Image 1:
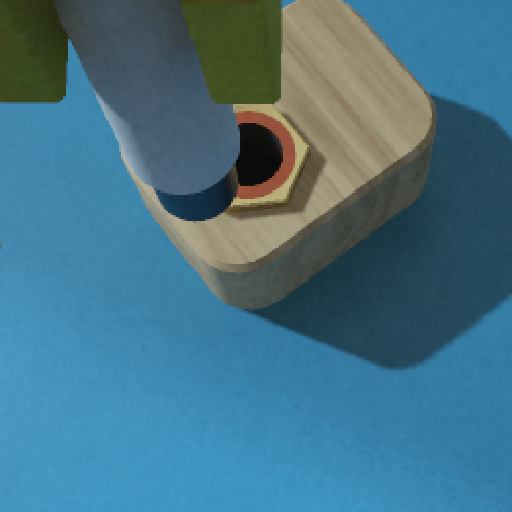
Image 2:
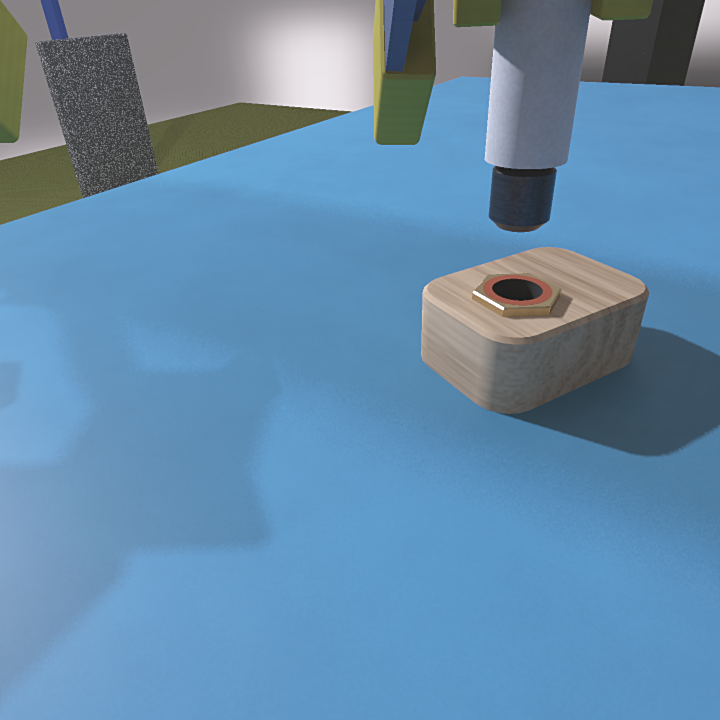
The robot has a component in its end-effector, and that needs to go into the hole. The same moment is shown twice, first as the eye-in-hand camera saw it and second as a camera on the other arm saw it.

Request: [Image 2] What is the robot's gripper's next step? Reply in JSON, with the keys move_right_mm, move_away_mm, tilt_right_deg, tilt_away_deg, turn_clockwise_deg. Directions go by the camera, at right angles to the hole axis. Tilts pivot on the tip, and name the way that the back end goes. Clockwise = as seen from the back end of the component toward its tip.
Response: {"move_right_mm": 1.7, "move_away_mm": 20.6, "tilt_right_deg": 0, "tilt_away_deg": -2, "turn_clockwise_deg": 0}
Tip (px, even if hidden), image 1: x=198, y=189
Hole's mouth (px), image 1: x=247, y=154
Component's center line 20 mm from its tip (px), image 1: x=174, y=118
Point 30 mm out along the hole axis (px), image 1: x=226, y=59
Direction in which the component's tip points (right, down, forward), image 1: [-0.04, 0.22, 0.97]
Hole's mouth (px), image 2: x=517, y=289
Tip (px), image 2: x=517, y=225
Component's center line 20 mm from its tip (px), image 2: x=529, y=128
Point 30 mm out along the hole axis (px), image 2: x=531, y=178
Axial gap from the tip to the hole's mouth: 25.4 mm
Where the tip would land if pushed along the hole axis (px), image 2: x=506, y=325
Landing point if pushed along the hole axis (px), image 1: x=221, y=252
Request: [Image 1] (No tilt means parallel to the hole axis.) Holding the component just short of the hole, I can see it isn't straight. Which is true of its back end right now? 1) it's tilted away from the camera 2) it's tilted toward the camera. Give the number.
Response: 1
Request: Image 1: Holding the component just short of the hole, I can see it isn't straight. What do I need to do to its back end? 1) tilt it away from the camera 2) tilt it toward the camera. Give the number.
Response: 2
